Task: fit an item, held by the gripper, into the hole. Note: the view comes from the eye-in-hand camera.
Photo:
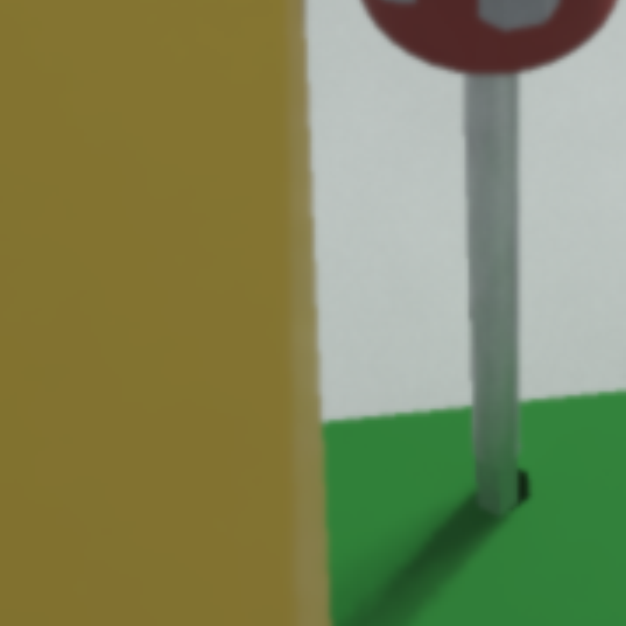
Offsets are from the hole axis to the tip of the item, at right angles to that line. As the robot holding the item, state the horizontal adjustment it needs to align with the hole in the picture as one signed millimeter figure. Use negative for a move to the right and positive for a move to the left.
-1 mm

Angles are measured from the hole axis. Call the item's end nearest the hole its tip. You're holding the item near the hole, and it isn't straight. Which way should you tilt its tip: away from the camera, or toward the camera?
away

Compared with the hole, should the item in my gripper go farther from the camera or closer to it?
It should go farther from the camera.

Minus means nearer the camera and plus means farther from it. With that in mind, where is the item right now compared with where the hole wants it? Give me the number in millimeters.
-1 mm

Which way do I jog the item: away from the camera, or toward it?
away
